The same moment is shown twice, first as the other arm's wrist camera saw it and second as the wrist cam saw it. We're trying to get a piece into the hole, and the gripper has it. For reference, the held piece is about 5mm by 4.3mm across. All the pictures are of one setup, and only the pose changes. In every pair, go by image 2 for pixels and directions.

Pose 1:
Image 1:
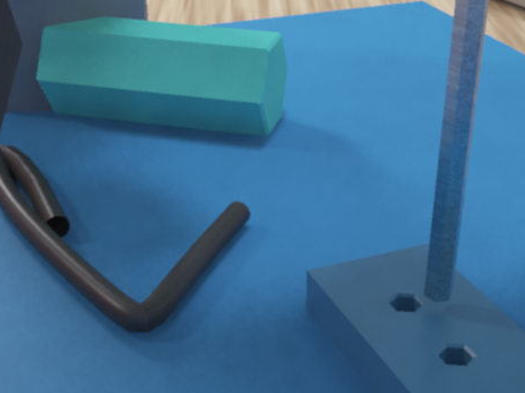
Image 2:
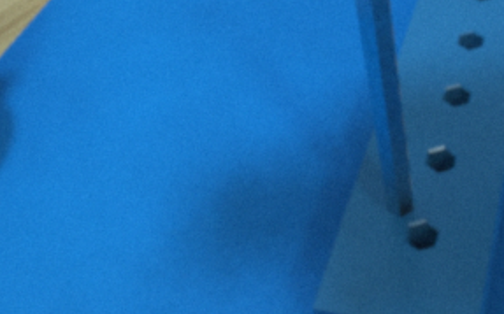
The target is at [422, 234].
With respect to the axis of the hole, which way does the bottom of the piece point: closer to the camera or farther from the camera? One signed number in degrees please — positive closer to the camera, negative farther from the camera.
1

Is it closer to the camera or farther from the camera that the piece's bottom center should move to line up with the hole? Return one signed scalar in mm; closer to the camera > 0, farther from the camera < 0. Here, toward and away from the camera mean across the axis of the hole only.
4

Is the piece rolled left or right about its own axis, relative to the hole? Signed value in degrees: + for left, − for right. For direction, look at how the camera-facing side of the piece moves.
-14
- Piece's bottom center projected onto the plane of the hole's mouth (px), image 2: [401, 214]
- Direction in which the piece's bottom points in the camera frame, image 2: [0.11, 0.75, 0.65]

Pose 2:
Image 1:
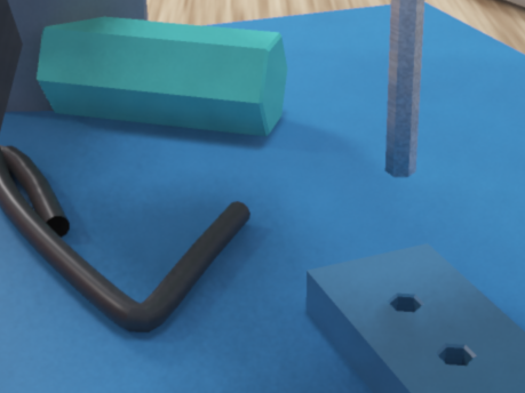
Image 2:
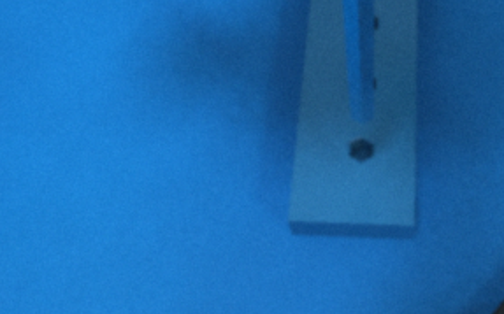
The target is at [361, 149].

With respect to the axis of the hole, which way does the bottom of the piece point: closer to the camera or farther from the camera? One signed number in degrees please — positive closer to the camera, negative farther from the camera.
-3

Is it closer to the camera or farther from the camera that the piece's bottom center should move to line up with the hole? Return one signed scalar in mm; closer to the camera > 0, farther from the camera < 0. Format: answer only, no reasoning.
-4

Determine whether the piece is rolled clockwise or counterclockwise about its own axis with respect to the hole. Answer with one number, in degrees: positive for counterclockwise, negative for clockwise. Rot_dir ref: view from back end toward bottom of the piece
2
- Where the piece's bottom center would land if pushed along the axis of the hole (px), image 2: [364, 164]
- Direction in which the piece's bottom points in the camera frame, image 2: [0.00, 0.51, 0.86]

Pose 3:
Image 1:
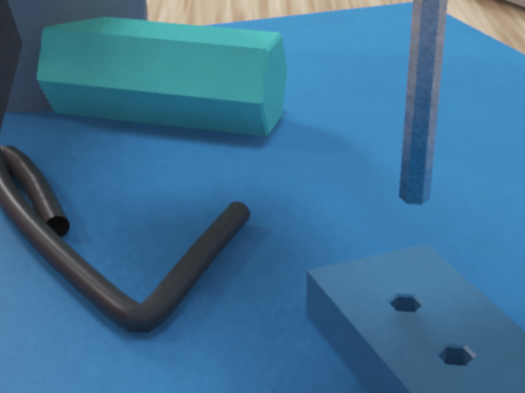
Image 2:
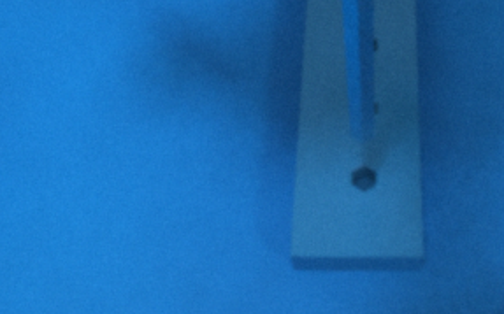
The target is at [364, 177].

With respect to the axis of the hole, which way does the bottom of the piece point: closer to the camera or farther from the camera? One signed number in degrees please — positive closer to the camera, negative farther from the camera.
0

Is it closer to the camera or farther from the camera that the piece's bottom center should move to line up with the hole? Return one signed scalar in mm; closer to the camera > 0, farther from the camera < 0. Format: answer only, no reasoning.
0

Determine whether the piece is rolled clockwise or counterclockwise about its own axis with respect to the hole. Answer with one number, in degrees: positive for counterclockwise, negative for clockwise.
0
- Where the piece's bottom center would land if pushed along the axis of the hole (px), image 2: [364, 177]
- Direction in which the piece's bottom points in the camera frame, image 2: [0.00, 0.56, 0.83]

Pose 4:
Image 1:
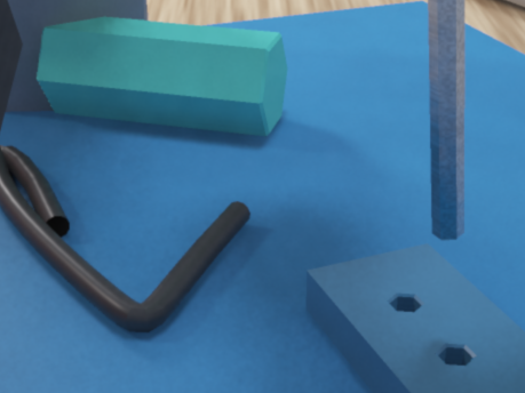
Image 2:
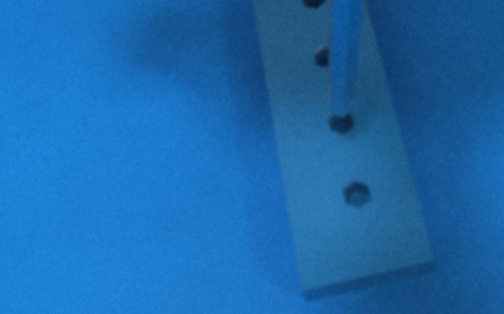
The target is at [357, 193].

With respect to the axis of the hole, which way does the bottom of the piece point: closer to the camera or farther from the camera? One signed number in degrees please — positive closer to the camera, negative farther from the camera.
-4

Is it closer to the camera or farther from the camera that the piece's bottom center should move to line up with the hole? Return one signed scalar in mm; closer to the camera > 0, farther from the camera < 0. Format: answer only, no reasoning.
10

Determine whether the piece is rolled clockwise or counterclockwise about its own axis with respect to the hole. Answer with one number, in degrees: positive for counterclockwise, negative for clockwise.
0
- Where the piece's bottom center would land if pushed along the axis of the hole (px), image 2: [345, 148]
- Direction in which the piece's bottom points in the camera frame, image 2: [-0.06, 0.49, 0.87]

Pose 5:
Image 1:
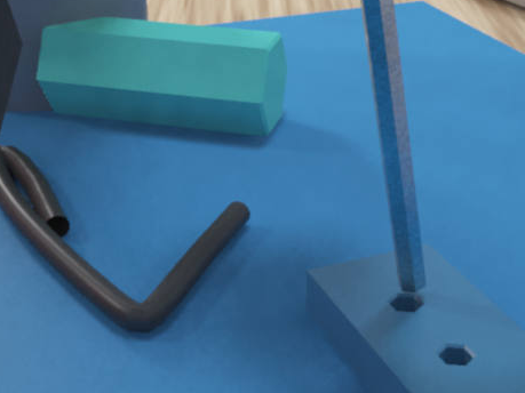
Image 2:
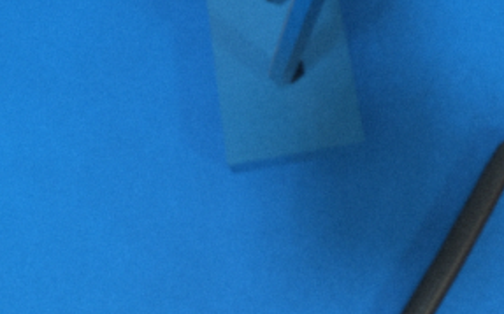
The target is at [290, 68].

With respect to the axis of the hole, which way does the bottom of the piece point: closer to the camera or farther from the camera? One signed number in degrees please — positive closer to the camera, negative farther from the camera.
0

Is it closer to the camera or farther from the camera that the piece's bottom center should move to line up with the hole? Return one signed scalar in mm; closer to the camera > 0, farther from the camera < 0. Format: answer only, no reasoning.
-1

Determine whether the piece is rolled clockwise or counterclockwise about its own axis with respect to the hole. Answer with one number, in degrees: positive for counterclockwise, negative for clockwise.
-16
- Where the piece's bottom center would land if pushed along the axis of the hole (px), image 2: [281, 77]
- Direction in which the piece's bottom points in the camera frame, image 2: [-0.23, 0.39, 0.89]
